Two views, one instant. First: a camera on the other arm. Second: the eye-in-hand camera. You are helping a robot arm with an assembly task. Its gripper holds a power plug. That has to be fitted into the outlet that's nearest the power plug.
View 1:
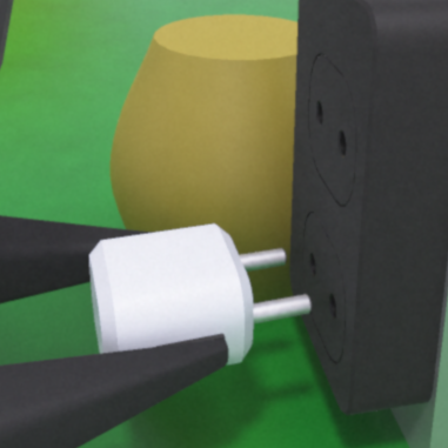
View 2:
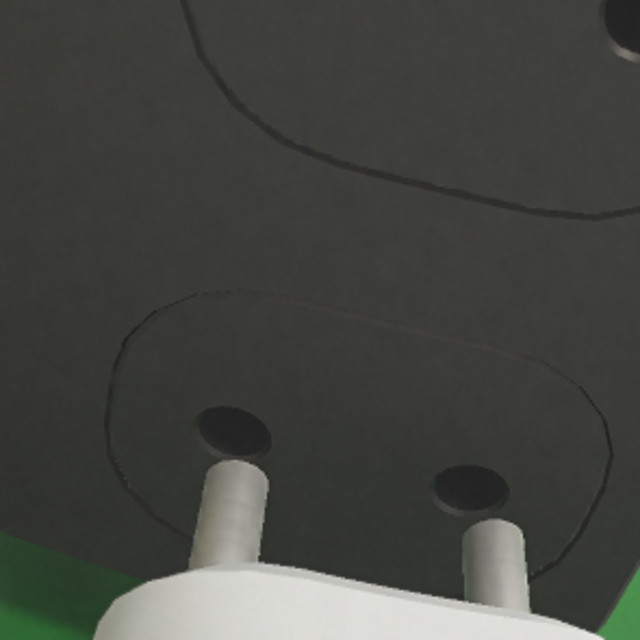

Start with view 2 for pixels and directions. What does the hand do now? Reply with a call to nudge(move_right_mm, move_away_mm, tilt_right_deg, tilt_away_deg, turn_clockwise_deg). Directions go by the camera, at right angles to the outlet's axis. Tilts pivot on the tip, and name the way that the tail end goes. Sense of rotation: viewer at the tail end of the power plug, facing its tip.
nudge(-1.8, 3.4, -5, -1, -5)
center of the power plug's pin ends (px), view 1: [296, 278]
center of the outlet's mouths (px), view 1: [322, 284]
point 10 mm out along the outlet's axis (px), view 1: [284, 289]
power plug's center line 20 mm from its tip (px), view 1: [217, 292]
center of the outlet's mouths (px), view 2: [350, 465]
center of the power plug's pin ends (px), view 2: [367, 507]
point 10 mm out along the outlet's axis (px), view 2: [332, 559]
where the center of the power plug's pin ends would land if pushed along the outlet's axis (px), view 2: [378, 440]
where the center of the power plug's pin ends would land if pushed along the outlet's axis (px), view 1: [324, 275]
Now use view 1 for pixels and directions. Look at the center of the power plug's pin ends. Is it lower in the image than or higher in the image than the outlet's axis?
higher
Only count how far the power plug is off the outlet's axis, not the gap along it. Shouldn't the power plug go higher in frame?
No
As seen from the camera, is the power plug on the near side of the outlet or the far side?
near
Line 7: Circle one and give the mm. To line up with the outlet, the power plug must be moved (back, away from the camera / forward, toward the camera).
Back, away from the camera, 3.2 mm
